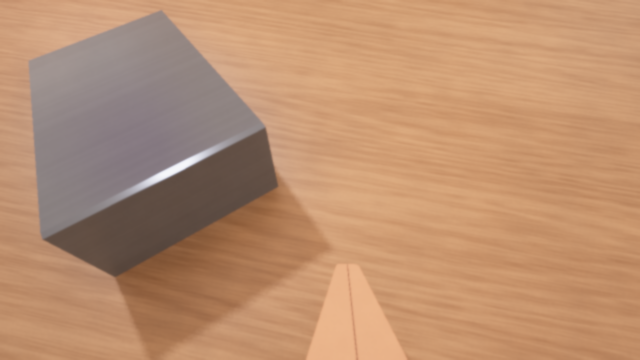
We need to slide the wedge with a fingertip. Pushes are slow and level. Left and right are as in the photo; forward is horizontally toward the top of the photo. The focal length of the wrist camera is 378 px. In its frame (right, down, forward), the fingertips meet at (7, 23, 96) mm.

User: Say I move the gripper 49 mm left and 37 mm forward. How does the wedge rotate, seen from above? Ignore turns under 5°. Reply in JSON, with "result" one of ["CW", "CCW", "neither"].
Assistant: {"result": "neither"}

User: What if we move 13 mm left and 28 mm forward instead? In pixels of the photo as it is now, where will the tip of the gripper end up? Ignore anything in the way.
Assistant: (299, 174)

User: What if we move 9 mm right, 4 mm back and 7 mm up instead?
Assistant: (389, 276)

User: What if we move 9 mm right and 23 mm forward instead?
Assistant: (376, 188)
